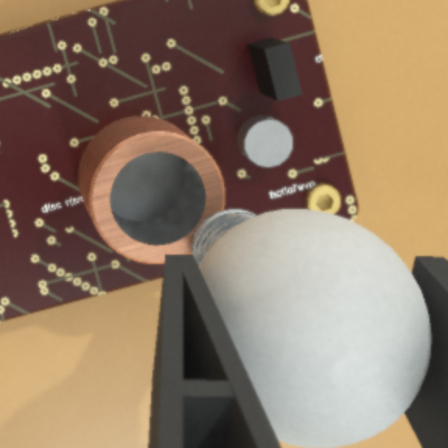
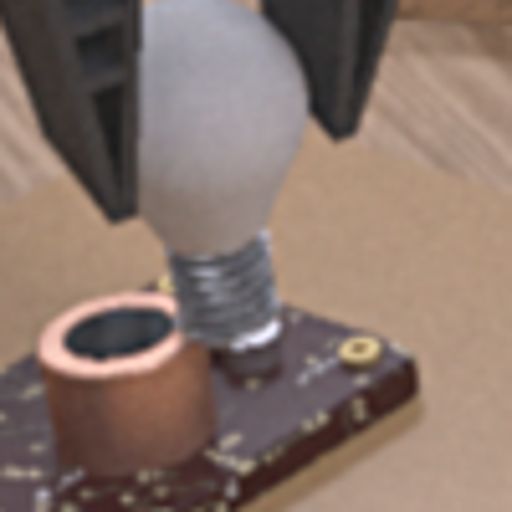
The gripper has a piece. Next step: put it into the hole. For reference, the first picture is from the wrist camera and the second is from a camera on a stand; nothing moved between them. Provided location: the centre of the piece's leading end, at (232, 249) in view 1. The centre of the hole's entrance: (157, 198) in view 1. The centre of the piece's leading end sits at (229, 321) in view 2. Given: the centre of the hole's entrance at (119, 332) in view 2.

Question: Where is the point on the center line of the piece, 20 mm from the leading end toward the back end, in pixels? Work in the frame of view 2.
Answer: (202, 163)

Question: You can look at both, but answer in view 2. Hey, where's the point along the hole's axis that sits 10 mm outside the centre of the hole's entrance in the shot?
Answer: (105, 254)

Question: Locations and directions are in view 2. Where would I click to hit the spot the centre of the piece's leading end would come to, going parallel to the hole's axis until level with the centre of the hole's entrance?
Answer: (229, 322)

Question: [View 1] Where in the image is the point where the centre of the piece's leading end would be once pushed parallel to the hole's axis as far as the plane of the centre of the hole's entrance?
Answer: (232, 248)

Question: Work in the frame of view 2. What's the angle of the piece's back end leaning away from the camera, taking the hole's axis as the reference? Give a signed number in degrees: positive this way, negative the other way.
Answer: 0

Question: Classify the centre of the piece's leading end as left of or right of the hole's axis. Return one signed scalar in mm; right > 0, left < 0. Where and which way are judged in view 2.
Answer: 12.3

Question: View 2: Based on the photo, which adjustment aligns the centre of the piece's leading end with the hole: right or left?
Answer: left

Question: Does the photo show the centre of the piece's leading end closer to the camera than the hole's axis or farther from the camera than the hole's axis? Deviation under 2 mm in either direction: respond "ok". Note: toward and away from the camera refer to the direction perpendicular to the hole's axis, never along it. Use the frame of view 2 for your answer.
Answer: closer

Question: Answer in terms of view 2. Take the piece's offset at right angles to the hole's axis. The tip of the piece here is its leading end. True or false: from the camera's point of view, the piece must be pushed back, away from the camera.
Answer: True

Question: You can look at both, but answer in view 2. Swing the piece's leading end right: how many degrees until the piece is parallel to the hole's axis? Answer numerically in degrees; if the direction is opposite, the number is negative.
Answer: 0
